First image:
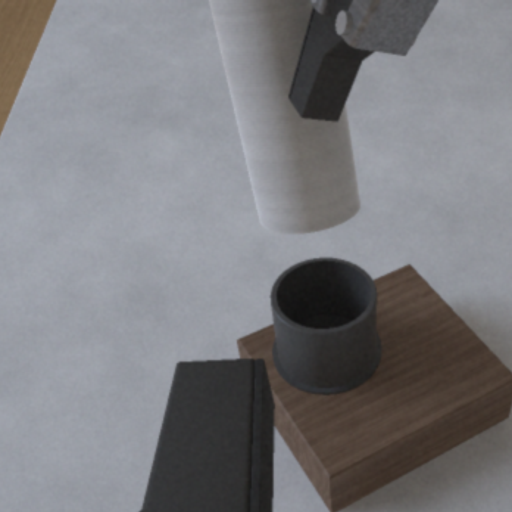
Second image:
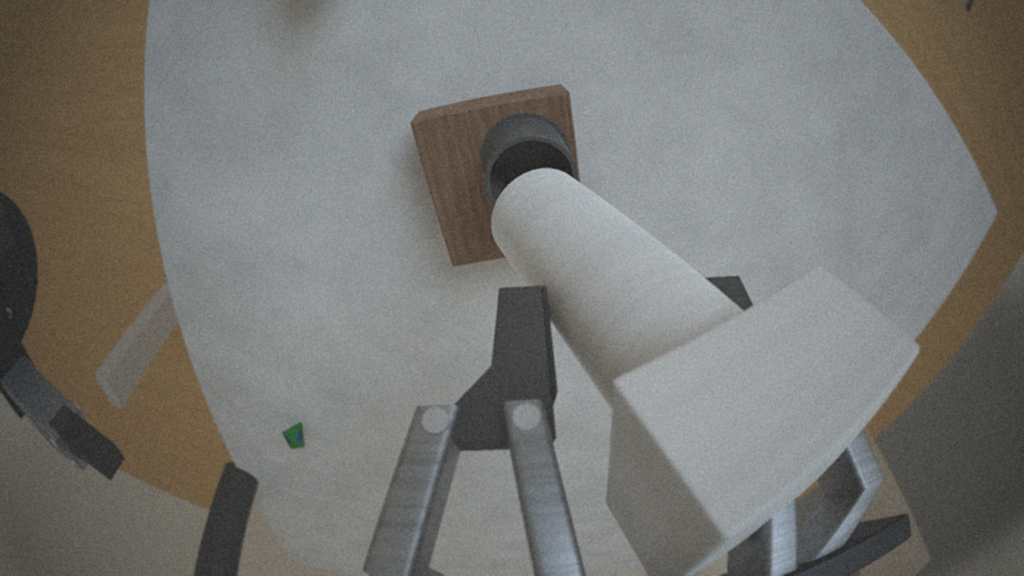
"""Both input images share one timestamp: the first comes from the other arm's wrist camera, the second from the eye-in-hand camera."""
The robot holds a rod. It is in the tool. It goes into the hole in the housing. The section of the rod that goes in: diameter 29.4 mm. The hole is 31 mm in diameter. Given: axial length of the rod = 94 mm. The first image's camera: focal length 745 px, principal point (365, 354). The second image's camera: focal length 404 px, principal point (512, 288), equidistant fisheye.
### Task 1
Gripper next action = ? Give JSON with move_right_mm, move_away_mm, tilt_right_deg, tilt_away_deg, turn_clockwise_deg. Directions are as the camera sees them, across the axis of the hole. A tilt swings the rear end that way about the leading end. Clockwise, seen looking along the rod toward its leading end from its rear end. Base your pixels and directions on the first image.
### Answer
{"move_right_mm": 2.4, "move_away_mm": 1.5, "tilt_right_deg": 6, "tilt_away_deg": -17, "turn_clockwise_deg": 0}
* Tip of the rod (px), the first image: (310, 211)
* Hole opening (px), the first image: (323, 293)
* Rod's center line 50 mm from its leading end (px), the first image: (275, 26)
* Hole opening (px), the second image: (531, 180)
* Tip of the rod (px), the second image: (539, 216)
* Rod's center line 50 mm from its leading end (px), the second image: (641, 322)
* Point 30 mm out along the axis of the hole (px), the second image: (540, 216)
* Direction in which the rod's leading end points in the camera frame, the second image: [-0.35, -0.55, 0.76]
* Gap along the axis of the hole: 35.4 mm
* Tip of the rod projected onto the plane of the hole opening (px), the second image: (529, 173)
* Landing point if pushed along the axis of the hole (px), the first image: (316, 297)
